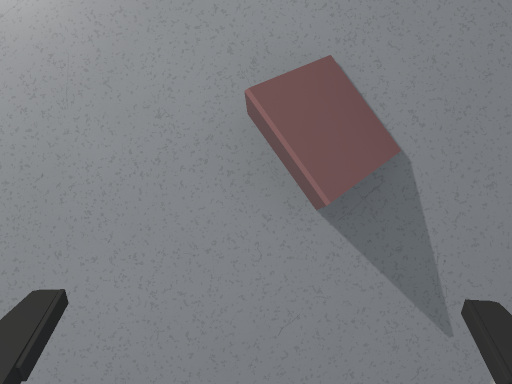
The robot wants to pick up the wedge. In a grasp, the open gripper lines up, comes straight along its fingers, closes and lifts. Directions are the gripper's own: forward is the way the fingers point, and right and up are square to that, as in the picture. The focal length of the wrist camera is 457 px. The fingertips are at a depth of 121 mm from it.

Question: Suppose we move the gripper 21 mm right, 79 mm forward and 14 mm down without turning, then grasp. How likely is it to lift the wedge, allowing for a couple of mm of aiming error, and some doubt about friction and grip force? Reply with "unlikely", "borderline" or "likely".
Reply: unlikely
